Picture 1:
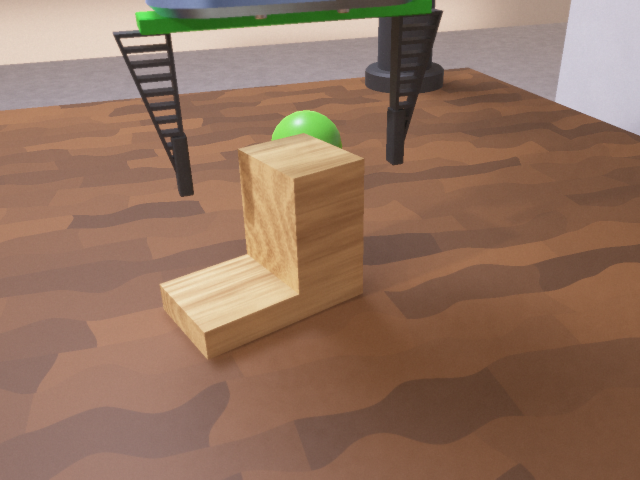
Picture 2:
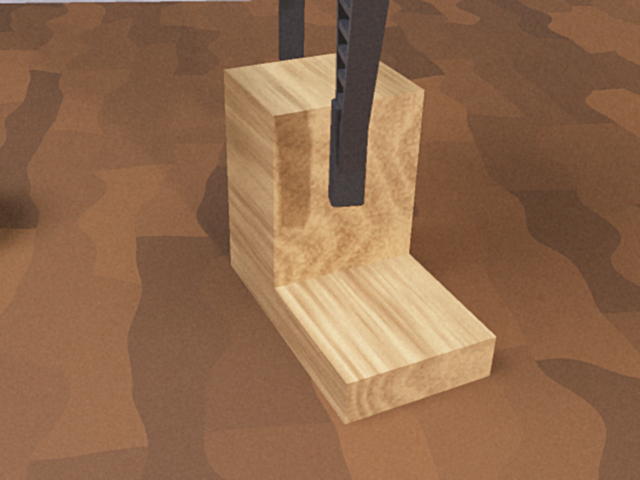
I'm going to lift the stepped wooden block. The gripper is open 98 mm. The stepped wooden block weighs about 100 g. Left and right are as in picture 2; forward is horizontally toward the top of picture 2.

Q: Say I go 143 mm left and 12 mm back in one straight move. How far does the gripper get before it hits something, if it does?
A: All the way
